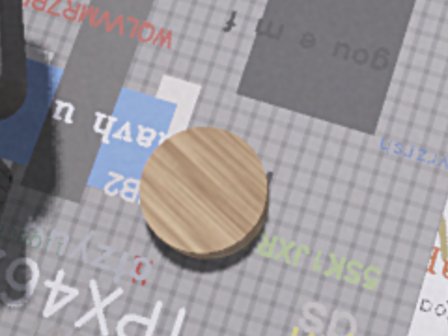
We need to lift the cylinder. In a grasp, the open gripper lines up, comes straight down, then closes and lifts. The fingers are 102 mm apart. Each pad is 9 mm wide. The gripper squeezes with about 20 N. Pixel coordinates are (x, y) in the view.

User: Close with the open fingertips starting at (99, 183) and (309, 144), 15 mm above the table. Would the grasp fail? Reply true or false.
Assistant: false
